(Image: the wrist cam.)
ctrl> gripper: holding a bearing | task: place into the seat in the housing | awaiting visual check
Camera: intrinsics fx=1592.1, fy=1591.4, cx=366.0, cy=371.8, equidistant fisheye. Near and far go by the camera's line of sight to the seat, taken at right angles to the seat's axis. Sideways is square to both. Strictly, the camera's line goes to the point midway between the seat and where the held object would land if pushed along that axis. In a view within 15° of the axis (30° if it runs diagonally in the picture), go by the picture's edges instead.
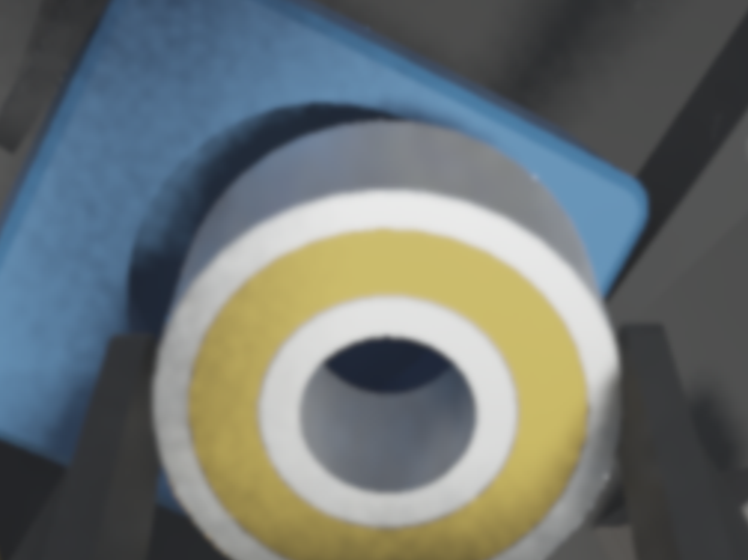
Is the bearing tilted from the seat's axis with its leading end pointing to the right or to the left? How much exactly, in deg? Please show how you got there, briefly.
Leading end at [387, 323]
20 mm back along its center line: [388, 406]
If it were straight, that would be at [422, 386]
The difference has a component of 39.5 px to the left
At about 10.36 px/mm, that's 39.5 / 10.36 = 3.8 mm
Its back end leans asin(3.8 / 20) = 11° that way, so its leading end points to the right
=> Right, 11°
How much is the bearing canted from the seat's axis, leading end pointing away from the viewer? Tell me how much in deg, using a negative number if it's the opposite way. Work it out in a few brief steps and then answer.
Leading end at [387, 323]
20 mm back along its center line: [388, 406]
If it were straight, that would be at [422, 386]
The difference has a component of 4.6 px away from the viewer
At about 9.54 px/mm, that's 4.6 / 9.54 = 0.5 mm
Its back end leans asin(0.5 / 20) = 1° that way, so its leading end points toward the viewer
=> -1
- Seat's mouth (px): [321, 294]
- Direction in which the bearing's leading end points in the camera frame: [0.01, -0.43, 0.90]
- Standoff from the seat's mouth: 16.0 mm
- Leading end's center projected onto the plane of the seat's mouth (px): [365, 281]
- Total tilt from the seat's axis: 11°
